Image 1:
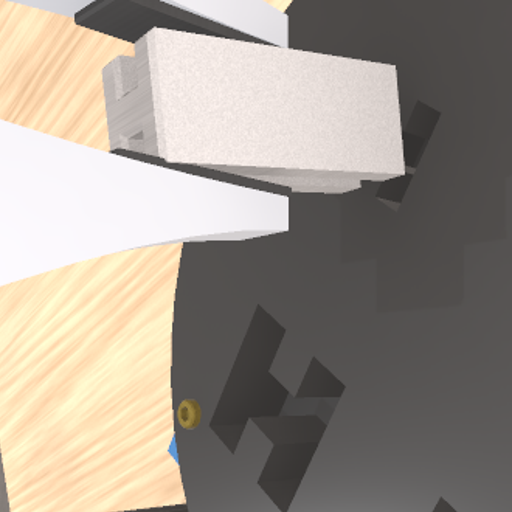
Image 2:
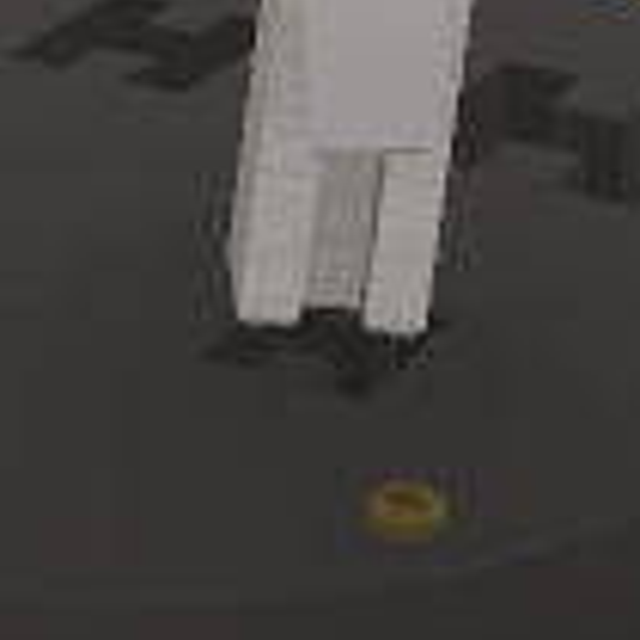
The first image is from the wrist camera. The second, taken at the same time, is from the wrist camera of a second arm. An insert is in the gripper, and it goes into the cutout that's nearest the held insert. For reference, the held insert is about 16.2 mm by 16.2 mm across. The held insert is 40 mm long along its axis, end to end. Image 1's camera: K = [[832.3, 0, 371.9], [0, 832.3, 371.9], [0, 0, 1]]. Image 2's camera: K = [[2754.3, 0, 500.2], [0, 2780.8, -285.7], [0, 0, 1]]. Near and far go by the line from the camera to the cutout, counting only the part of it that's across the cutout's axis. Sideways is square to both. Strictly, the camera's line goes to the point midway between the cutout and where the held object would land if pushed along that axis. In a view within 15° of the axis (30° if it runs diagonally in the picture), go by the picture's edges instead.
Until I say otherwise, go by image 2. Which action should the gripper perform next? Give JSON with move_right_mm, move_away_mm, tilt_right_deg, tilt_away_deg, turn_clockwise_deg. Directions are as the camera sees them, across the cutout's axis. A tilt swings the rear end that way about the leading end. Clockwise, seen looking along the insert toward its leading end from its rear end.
{"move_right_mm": 0.4, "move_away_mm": 0.7, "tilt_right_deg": -7, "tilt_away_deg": -7, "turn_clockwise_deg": 34}
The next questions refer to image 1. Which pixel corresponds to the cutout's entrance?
(385, 143)
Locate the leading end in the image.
(370, 133)
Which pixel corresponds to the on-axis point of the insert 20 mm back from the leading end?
(262, 123)
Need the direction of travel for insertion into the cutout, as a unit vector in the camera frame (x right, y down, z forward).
[0.69, 0.01, 0.73]
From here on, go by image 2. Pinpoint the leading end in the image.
(322, 298)
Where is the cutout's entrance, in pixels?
(326, 337)
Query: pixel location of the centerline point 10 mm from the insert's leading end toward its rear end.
(337, 189)
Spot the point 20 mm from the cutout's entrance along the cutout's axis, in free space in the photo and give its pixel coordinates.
(328, 128)
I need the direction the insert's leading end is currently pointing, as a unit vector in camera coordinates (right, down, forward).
[-0.14, 0.98, 0.12]
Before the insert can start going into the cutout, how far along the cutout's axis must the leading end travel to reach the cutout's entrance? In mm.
4.1 mm
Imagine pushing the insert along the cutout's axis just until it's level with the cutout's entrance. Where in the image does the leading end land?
(321, 341)
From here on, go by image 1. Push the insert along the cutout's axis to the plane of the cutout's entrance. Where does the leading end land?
(388, 138)
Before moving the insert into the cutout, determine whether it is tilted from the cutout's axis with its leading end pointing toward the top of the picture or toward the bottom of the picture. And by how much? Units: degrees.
9 degrees up
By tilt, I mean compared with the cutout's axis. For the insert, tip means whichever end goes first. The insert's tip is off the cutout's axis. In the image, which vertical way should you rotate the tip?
Down
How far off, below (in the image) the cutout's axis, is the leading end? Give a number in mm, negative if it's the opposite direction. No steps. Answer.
-0.8
